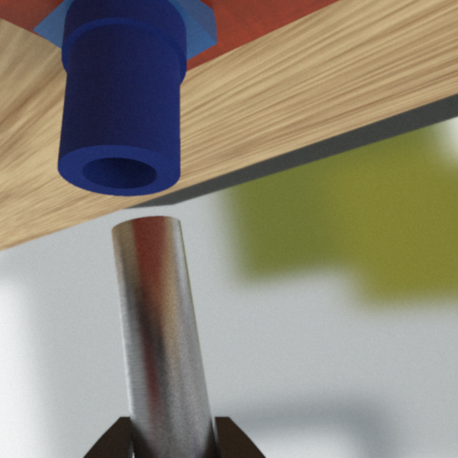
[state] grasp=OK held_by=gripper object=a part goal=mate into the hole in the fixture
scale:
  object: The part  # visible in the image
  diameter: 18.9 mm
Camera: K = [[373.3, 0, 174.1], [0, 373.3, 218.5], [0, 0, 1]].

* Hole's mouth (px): (120, 174)
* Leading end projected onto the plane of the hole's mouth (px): (147, 187)
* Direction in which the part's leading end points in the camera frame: [-0.15, -0.94, 0.29]
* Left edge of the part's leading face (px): (111, 231)
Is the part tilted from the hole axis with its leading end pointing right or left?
Left
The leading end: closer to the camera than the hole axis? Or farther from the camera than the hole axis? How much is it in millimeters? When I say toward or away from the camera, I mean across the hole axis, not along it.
8 mm farther
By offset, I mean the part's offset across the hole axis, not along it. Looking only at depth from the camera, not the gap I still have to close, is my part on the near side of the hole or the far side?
It's on the far side.
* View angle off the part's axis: 74°
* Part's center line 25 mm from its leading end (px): (158, 321)
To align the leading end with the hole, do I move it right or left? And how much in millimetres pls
7 mm left
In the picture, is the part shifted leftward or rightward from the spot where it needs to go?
It's shifted rightward.
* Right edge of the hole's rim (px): (157, 176)
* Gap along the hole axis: 12 mm
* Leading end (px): (146, 227)
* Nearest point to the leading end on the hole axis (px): (118, 217)
